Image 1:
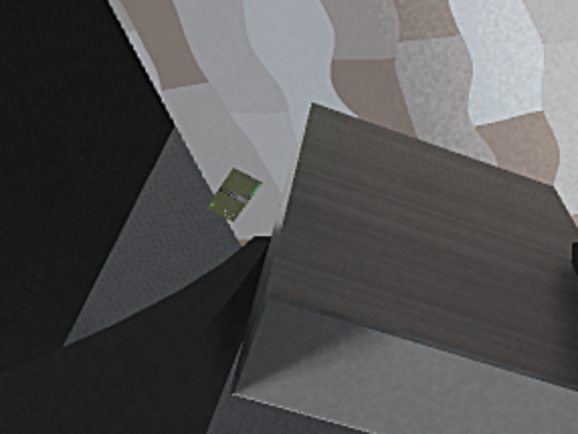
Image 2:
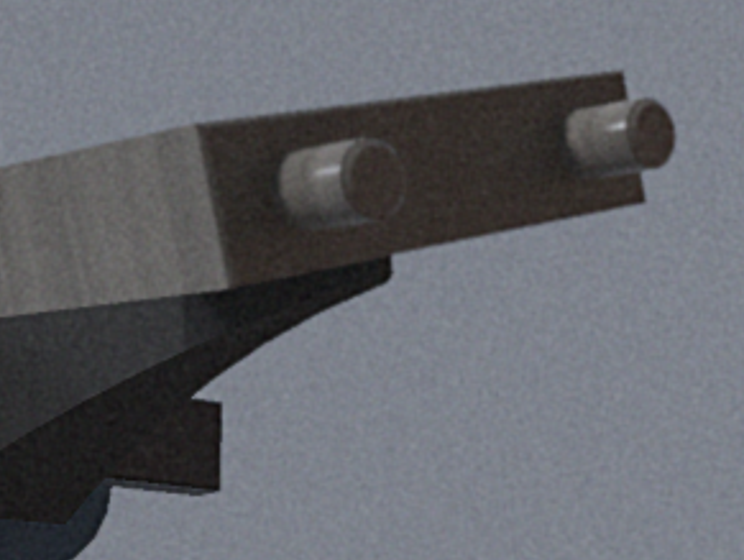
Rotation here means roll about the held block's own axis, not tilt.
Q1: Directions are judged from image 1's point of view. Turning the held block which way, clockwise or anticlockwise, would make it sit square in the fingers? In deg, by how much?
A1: 20° anticlockwise
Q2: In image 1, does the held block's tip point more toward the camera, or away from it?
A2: Away
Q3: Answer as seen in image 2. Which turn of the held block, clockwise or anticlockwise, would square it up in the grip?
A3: Clockwise
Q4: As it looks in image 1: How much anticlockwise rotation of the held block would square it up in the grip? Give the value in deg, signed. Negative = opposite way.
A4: 20
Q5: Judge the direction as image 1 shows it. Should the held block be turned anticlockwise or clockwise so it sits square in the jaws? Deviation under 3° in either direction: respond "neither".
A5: Anticlockwise
